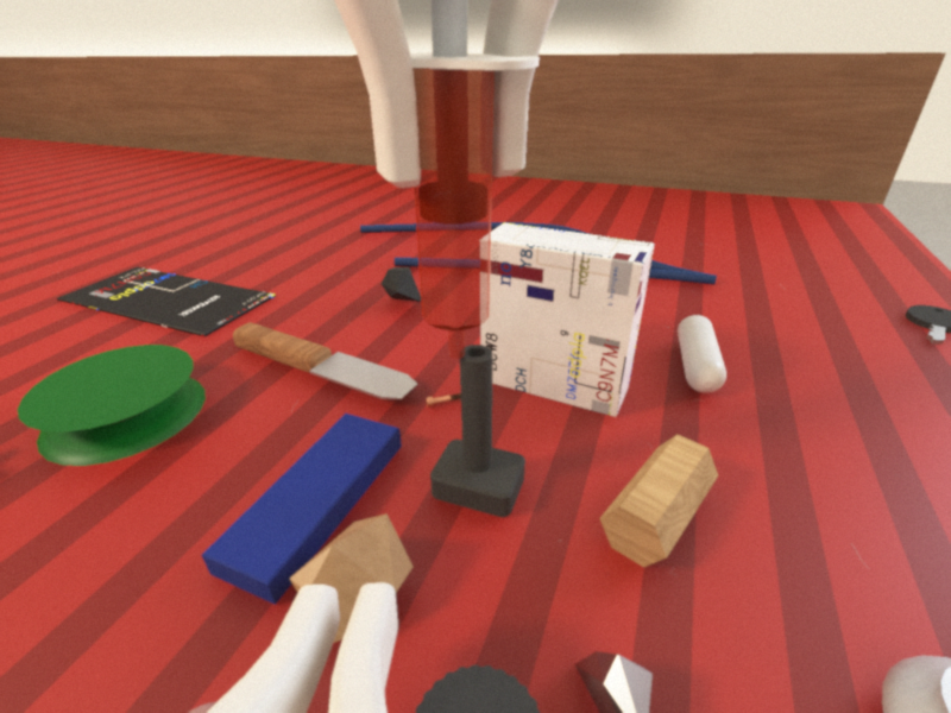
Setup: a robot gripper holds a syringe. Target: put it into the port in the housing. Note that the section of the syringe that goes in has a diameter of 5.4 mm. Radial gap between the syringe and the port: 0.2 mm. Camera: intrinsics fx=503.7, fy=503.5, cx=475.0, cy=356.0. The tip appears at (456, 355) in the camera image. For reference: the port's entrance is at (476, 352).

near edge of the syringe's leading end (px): (456, 359)
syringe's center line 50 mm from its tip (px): (453, 186)
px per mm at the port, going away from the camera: 1.7
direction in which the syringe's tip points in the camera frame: [0.00, 0.83, 0.56]
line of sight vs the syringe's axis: 56°
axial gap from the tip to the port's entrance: 0.4 mm
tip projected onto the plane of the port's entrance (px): (456, 356)

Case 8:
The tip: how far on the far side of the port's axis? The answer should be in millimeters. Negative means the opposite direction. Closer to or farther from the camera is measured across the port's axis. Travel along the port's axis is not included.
-1.9

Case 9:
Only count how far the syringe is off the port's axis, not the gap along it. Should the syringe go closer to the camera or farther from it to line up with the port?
Farther

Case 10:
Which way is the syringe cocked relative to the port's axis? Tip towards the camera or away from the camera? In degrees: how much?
away, 2°
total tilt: 2°
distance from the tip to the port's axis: 6.2 mm
